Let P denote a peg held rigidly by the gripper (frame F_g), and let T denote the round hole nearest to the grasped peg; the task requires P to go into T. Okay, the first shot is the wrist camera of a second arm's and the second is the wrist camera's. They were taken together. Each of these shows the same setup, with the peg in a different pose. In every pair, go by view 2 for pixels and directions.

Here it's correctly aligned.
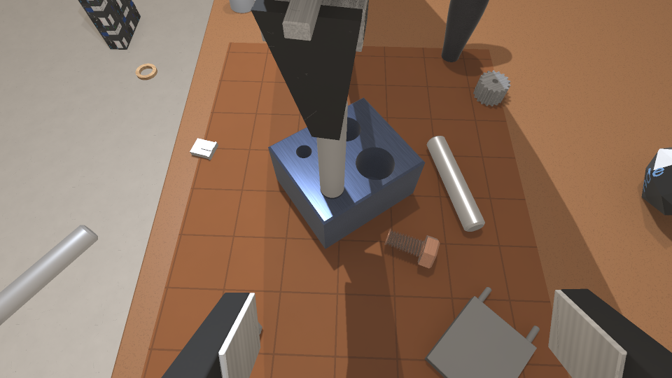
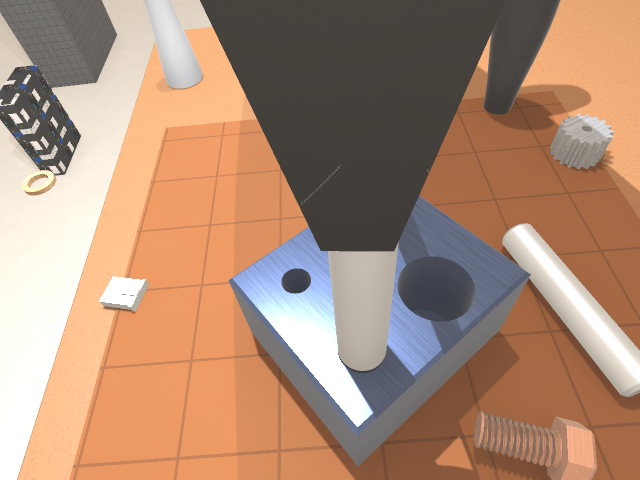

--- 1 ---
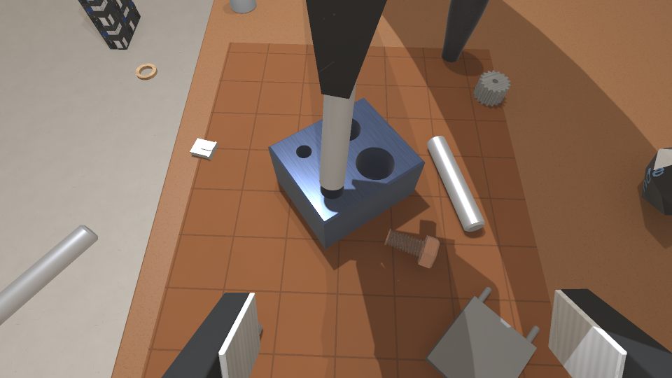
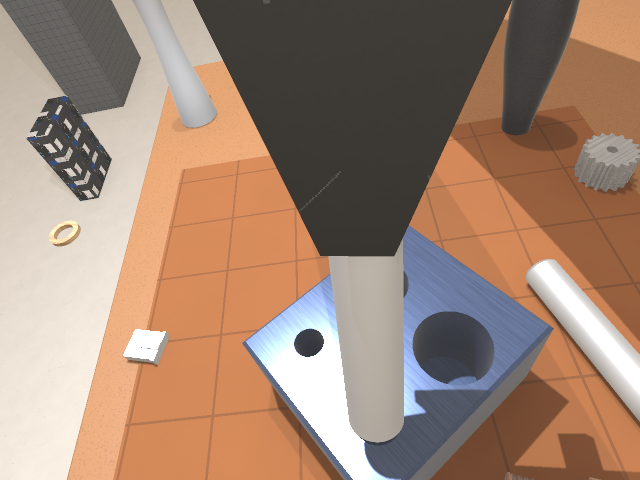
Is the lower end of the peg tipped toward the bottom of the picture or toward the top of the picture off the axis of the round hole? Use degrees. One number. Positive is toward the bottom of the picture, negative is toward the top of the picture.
+17.9
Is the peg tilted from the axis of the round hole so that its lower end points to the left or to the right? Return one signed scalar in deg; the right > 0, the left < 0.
-2.4
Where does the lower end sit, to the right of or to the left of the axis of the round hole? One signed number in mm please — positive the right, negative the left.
+0.3
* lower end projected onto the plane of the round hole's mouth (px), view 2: (379, 432)

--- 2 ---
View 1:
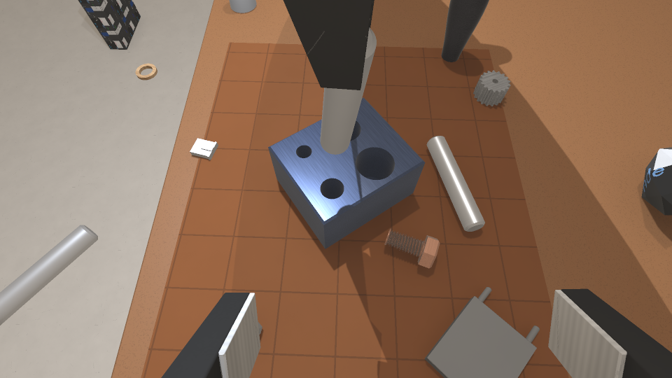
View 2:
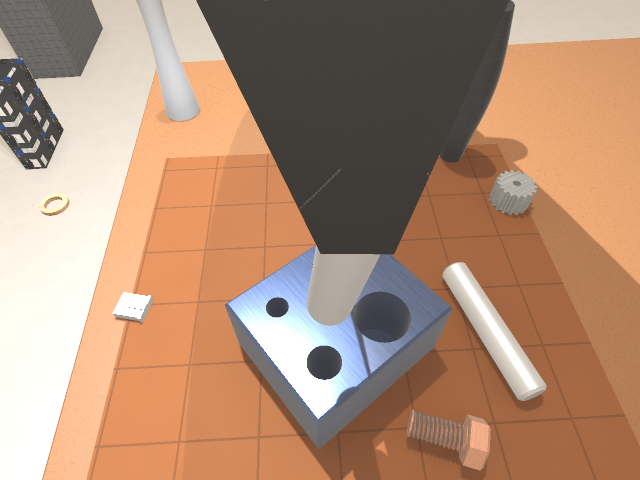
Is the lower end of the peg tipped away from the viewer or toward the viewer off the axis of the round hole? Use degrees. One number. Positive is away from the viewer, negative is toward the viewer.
+12.1
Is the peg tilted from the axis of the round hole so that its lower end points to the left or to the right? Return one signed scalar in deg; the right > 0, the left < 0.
-5.3
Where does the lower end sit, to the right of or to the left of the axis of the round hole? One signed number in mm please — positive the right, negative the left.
+2.2
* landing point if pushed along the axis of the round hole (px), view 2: (328, 362)
